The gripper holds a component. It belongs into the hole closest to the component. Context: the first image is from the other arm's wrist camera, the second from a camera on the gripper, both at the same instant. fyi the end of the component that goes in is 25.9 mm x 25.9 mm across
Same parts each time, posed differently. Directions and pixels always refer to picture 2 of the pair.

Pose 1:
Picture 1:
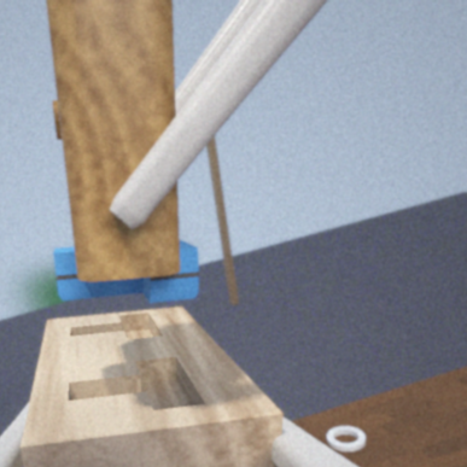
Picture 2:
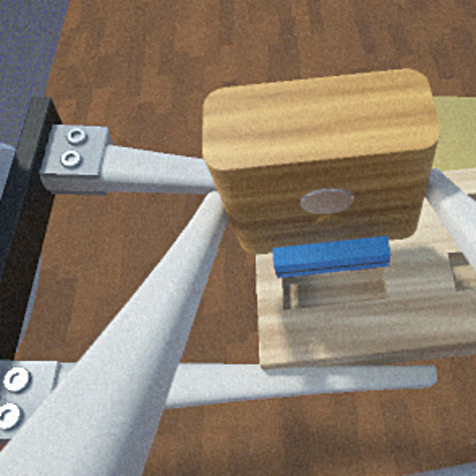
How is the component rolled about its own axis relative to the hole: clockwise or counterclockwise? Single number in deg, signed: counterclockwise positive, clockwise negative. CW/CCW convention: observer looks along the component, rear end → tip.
0

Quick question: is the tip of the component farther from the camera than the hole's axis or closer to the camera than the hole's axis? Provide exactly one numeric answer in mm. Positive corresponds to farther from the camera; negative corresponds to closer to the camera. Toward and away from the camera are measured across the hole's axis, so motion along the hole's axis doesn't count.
0.0

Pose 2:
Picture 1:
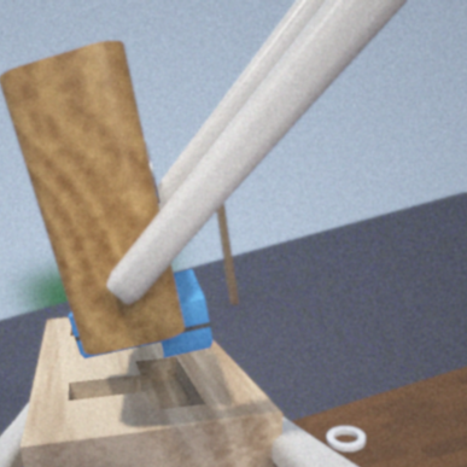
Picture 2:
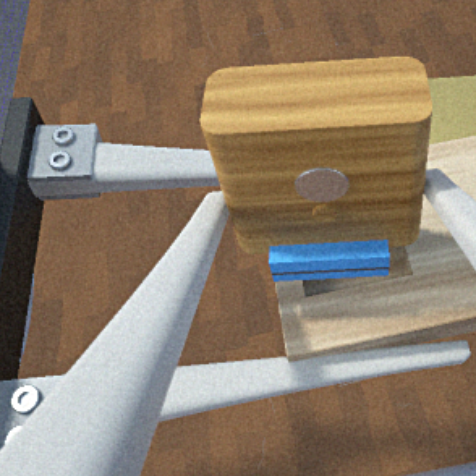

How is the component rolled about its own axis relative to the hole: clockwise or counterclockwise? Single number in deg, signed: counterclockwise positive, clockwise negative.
-9

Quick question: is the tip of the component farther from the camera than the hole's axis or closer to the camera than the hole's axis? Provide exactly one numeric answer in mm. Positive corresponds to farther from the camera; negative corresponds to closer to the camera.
-4.1

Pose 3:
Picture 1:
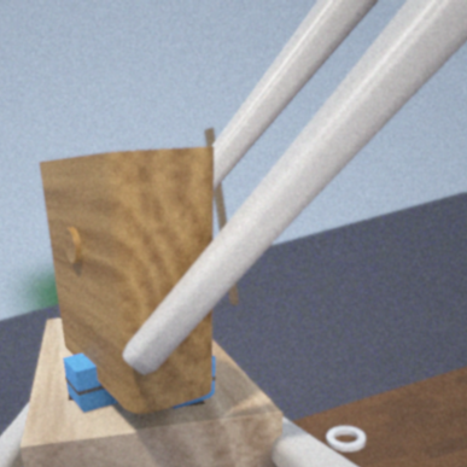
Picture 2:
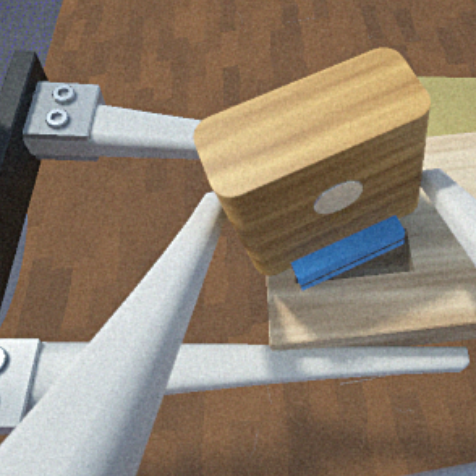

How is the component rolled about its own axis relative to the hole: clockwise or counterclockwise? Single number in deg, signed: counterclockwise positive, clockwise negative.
+18

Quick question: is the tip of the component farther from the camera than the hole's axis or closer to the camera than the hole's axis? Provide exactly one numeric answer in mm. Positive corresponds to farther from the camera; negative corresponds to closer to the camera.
-0.1

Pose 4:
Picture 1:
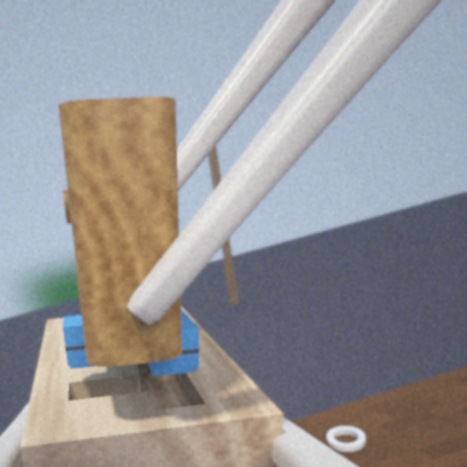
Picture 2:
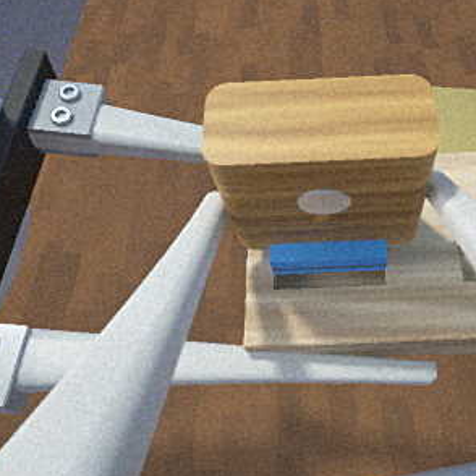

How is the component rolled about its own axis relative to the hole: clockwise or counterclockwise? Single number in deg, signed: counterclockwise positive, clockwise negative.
0

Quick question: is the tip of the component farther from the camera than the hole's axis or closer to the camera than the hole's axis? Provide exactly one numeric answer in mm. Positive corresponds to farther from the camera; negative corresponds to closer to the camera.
+0.1

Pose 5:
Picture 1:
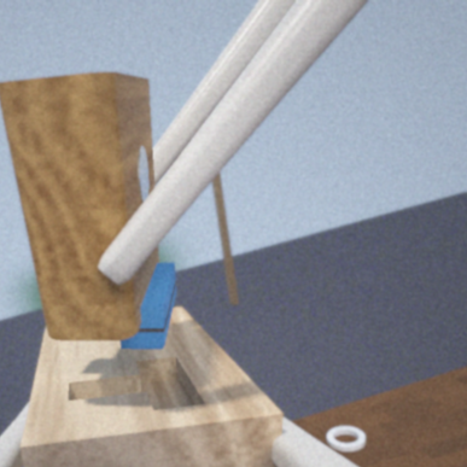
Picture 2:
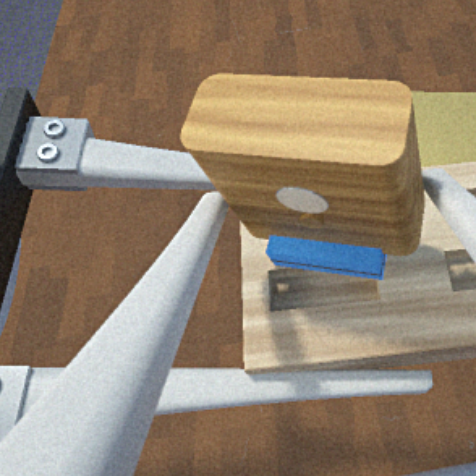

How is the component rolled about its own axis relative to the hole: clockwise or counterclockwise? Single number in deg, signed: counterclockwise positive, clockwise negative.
-18

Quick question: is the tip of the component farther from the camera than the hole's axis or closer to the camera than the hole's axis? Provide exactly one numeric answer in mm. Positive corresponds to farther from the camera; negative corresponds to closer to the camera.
+2.0
